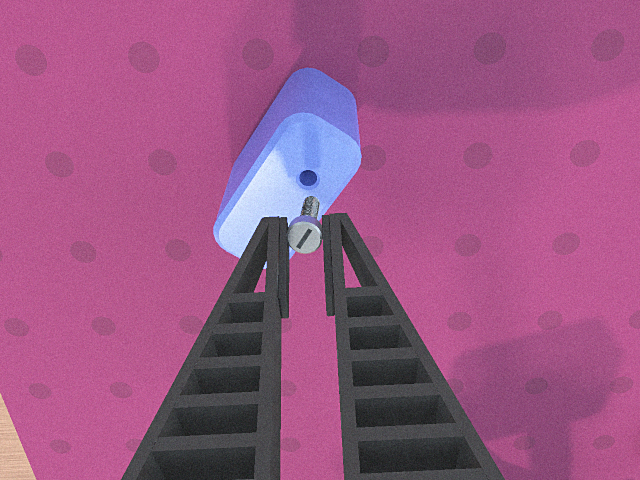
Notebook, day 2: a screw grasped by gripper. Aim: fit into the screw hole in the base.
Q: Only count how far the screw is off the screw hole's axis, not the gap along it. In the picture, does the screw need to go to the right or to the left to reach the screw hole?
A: It needs to go to the left.
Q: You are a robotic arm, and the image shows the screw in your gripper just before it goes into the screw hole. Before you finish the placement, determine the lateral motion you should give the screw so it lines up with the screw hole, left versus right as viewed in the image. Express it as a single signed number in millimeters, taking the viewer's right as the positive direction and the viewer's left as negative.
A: -1.2 mm
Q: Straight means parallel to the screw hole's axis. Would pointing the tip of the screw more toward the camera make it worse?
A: No
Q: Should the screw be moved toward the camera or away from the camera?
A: toward the camera
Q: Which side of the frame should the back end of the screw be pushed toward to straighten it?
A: Right
